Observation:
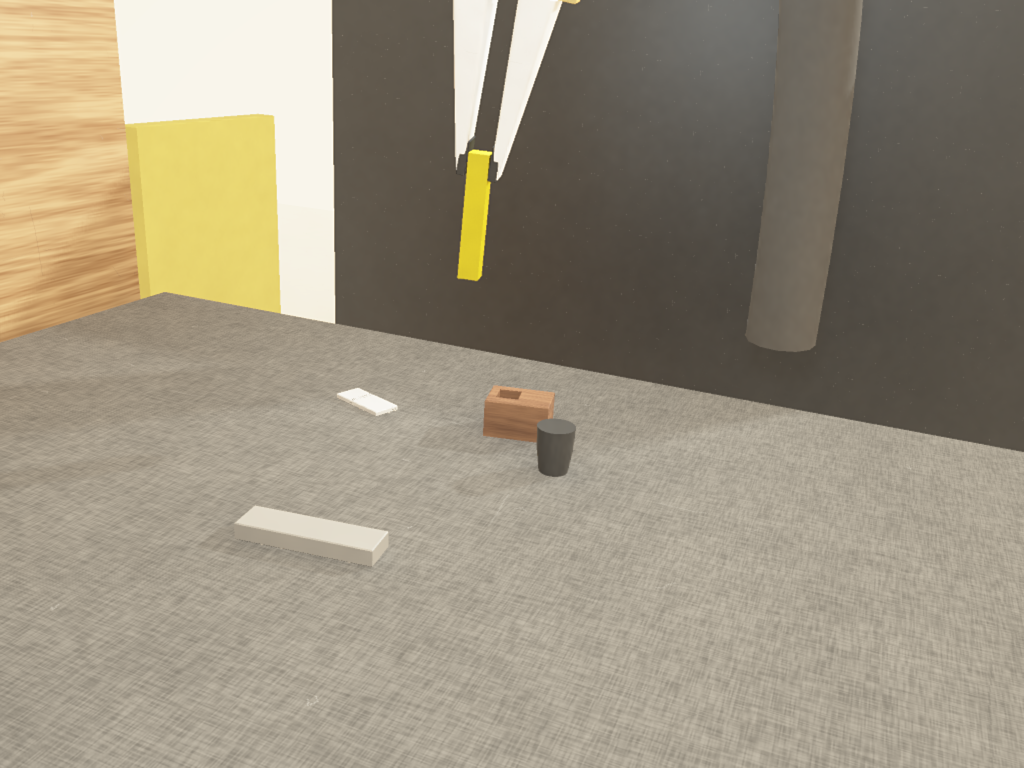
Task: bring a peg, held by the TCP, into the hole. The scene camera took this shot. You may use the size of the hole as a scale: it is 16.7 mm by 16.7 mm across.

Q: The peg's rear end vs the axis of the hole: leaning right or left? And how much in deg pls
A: Right, 3°
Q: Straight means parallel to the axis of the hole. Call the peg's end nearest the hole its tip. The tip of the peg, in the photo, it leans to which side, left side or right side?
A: left
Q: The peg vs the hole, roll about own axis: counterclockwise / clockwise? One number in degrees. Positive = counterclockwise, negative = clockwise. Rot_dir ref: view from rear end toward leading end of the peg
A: +1
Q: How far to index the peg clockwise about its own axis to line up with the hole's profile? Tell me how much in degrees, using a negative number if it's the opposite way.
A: +1
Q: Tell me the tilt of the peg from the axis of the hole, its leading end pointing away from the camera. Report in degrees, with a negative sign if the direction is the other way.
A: +1
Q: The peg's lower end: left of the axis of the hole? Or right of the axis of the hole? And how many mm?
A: Left, 33.5 mm
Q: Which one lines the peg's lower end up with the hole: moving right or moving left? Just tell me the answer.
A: Right
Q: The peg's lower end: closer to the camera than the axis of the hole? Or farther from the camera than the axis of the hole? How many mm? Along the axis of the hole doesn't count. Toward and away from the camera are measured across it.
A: Farther, 18.4 mm
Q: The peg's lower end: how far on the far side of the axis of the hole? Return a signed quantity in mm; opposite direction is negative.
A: +18.4
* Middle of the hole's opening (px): (509, 394)
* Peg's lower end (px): (469, 277)
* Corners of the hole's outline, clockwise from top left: (500, 389), (522, 391), (518, 399), (495, 396)
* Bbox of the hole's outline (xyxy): [495, 389, 522, 399]
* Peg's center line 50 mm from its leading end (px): (475, 209)
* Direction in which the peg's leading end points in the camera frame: [-0.11, 0.93, 0.36]
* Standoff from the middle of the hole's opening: 82.6 mm
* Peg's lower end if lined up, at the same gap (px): (515, 286)
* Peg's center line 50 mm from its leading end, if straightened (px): (472, 208)
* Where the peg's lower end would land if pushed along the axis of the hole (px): (465, 383)
